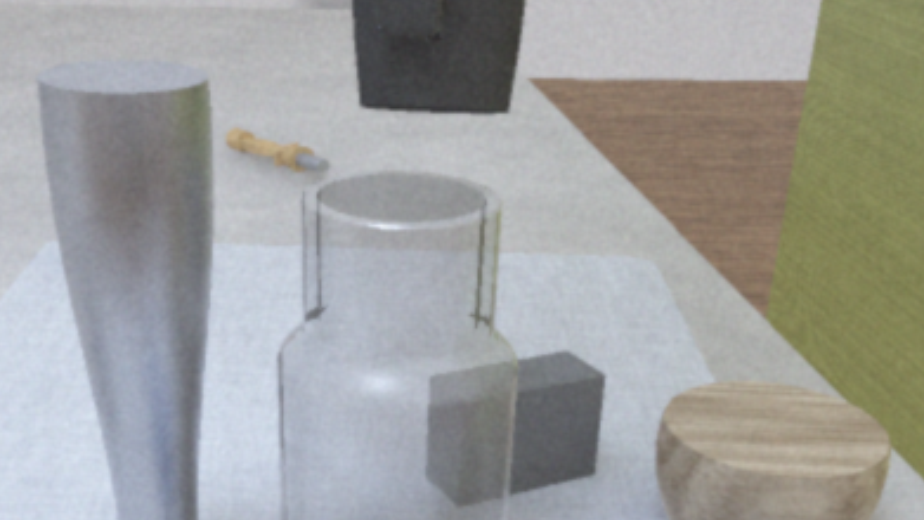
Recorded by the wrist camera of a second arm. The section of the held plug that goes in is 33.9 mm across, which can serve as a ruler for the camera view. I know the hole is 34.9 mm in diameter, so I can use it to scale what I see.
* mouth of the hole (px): (401, 196)
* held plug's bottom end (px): (434, 109)
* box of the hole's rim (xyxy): [317, 174, 486, 221]
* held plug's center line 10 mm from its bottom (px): (436, 58)
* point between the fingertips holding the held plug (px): (445, 37)
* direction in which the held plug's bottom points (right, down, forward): [-0.04, 0.97, 0.25]
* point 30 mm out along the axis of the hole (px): (405, 44)
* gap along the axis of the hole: 15.8 mm
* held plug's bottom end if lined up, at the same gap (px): (403, 118)
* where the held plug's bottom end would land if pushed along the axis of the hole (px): (431, 185)
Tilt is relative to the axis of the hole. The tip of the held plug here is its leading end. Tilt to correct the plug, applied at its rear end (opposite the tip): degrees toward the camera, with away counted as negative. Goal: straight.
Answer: 15°
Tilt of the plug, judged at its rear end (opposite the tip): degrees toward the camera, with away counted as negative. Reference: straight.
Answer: -15°
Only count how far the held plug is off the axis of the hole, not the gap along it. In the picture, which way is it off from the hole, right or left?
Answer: right
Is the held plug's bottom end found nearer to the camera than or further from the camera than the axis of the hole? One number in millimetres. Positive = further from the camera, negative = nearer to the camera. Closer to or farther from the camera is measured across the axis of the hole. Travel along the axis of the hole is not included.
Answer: 8.9
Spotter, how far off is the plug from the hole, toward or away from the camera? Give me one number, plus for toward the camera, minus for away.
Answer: -8.9 mm
